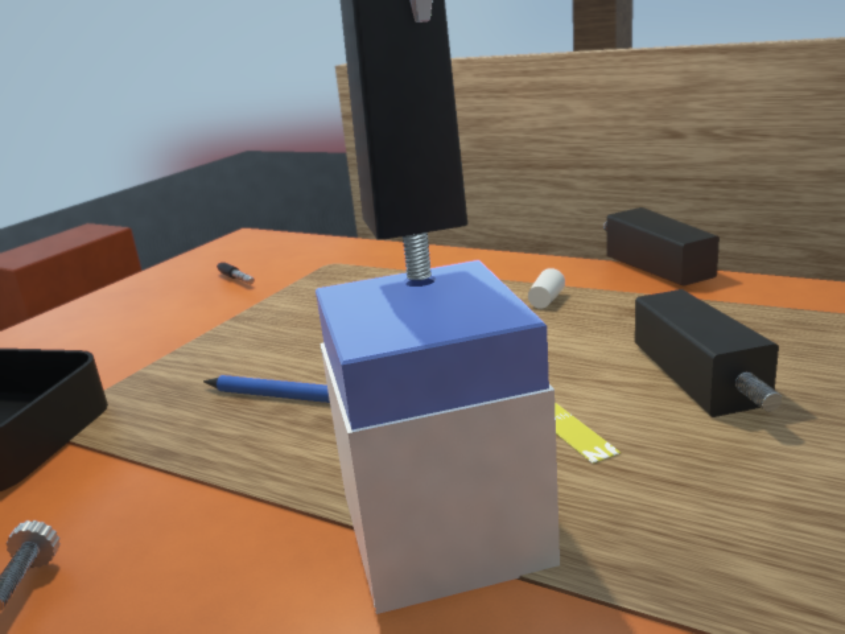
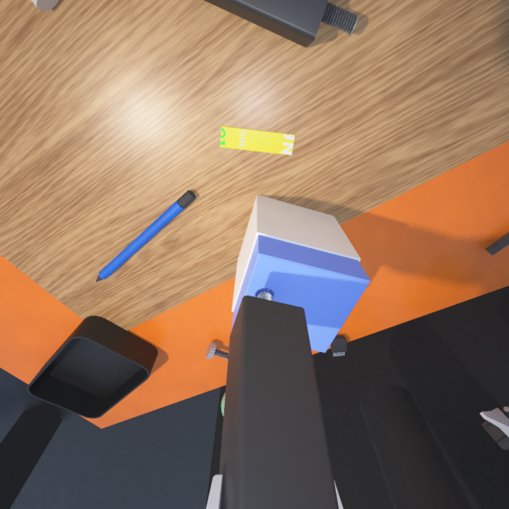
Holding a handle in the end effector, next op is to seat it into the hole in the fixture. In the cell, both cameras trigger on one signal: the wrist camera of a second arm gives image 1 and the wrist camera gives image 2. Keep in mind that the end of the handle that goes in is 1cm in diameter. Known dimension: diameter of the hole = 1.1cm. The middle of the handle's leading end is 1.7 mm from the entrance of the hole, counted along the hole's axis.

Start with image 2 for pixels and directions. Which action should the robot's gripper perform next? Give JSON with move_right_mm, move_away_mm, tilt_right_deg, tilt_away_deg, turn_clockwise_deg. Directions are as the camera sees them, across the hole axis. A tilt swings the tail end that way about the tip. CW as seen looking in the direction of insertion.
{"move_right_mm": 0.0, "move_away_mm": 0.0, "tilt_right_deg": 0, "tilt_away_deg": 0, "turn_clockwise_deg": 0}
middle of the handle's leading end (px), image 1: (419, 276)
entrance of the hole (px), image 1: (419, 280)
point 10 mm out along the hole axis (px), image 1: (417, 256)
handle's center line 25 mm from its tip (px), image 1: (412, 213)
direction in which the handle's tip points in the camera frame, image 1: [0.10, 0.91, 0.40]
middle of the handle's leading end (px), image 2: (264, 298)
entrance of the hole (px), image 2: (264, 296)
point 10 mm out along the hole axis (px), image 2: (265, 307)
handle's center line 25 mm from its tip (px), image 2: (266, 328)
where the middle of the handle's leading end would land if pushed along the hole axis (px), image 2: (264, 296)
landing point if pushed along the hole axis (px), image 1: (419, 280)
